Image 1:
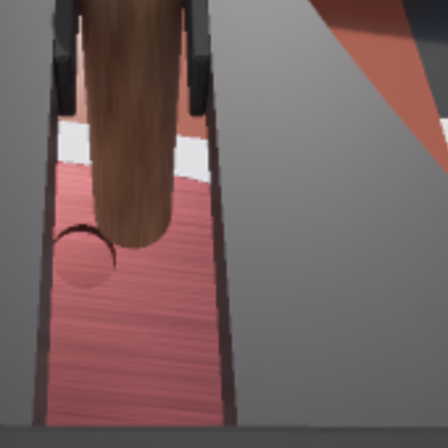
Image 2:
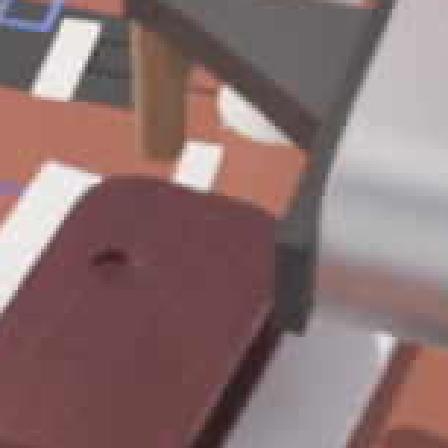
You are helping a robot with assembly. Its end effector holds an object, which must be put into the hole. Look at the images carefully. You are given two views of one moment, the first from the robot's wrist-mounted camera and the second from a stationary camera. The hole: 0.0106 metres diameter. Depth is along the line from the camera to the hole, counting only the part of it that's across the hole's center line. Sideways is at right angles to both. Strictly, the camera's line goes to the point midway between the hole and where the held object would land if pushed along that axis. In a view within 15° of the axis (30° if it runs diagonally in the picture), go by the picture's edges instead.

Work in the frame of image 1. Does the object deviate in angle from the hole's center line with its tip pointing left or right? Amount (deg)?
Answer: right, 10 degrees

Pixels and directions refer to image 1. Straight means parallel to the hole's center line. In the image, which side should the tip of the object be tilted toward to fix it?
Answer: Left

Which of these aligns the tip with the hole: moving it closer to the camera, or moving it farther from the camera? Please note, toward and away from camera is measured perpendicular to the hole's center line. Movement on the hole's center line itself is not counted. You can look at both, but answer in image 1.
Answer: farther

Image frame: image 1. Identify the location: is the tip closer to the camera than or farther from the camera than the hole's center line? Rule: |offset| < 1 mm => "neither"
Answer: closer

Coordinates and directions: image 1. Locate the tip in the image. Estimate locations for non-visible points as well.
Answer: (133, 213)

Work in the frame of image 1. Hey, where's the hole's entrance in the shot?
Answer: (83, 255)

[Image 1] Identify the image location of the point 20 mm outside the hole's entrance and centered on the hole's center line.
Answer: (103, 202)

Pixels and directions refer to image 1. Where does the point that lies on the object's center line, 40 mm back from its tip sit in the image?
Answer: (131, 44)

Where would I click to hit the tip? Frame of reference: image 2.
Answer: (161, 145)

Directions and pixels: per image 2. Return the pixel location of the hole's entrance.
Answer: (116, 267)

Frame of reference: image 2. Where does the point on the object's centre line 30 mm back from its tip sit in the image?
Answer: (159, 38)

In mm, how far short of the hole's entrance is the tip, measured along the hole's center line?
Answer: 32.0 mm

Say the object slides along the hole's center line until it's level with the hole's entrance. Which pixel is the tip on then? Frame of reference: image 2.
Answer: (153, 268)

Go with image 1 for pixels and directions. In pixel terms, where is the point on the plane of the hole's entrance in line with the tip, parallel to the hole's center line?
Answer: (97, 300)

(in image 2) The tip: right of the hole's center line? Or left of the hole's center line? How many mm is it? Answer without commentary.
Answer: right, 7.3 mm

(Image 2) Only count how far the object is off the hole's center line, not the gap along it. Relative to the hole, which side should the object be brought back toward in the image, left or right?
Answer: Left

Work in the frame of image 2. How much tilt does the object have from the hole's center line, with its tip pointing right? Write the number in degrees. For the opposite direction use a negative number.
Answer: +3
